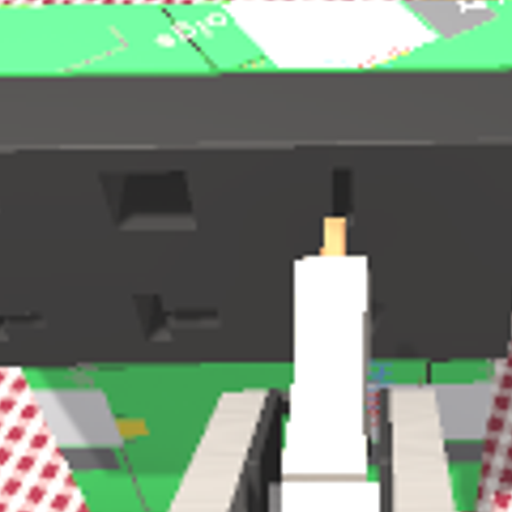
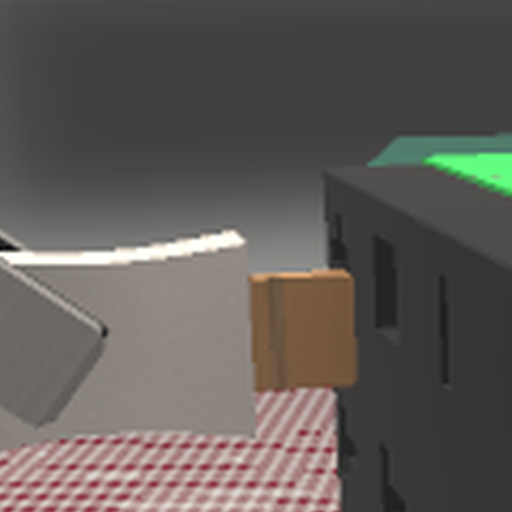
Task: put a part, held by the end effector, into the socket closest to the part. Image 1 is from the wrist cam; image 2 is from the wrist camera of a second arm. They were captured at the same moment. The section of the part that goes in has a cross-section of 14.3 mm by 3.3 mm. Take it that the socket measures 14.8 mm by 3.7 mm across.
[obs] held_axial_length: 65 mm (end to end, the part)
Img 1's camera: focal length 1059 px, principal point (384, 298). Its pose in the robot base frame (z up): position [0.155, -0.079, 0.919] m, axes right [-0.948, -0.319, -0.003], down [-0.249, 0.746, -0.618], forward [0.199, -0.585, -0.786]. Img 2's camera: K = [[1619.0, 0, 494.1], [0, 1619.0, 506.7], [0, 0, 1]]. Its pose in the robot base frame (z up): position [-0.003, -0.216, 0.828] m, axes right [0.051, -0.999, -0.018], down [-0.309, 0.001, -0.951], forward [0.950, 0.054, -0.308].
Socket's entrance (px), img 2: (444, 332)
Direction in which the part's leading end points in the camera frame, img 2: [0.96, -0.09, 0.26]
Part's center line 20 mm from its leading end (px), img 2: (194, 337)
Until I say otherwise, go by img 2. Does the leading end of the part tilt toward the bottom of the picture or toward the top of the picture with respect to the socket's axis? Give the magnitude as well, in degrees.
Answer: 1 degree down
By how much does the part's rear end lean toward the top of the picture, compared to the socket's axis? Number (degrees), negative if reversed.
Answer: +1
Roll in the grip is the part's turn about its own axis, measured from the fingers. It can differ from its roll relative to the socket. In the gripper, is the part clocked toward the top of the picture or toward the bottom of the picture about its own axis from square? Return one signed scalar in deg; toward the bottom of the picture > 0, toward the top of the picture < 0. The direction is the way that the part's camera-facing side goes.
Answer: 0
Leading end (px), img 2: (352, 327)
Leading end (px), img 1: (336, 245)
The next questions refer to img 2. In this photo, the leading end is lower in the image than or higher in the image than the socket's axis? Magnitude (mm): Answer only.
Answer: 1 mm higher
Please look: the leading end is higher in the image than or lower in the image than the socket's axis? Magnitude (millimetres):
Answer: 1 mm higher
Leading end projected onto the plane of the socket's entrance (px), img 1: (336, 193)
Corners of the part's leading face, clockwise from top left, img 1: (325, 217), (344, 217), (346, 271), (328, 271)
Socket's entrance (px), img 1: (342, 198)
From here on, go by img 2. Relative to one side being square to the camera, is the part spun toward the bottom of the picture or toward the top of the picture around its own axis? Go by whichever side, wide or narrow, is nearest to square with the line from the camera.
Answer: Down
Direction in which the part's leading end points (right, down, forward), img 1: [-0.01, -0.78, 0.63]
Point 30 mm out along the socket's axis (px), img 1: (340, 338)
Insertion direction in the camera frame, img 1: [-0.02, -0.79, 0.62]
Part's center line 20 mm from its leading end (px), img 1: (333, 341)
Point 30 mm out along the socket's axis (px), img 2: (211, 350)
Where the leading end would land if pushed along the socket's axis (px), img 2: (442, 320)
